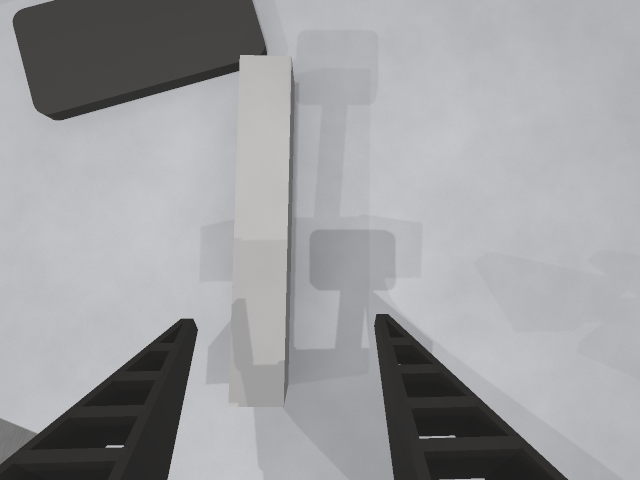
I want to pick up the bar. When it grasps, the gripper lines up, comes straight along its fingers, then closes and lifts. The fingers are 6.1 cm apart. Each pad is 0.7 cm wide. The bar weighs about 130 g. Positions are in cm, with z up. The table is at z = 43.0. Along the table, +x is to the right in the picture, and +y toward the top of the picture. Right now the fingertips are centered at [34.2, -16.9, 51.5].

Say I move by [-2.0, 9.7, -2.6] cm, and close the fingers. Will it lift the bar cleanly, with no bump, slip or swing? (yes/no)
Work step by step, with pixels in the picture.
Open fingertips: [176, 87] and [316, 86]
Their height above the table: 5.9 cm
Way in: clear.
Between the pads: nothing. They close 4.0 cm short of it.
Answer: no

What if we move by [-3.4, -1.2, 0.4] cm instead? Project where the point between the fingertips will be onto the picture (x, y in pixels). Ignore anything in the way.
[179, 362]

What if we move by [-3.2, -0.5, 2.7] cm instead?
[151, 361]
